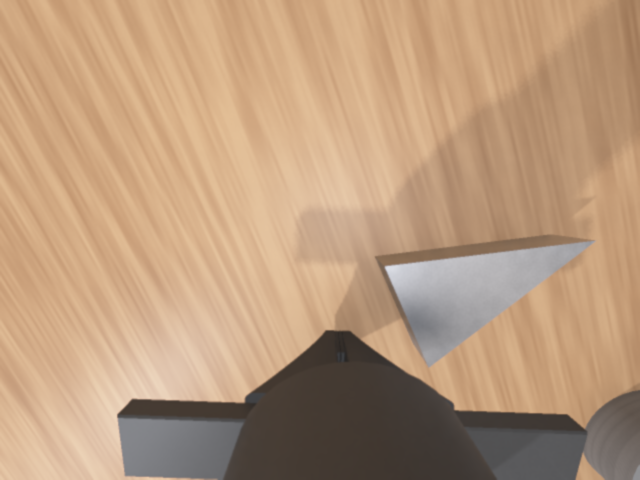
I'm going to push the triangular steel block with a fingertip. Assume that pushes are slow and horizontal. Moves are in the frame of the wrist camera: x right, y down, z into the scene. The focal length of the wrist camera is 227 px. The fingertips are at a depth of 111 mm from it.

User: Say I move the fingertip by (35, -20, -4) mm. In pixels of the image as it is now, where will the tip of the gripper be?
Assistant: (411, 304)

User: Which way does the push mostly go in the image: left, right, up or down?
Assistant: right

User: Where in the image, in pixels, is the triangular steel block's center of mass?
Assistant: (455, 286)

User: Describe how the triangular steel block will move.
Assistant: It slides along with almost no turn.
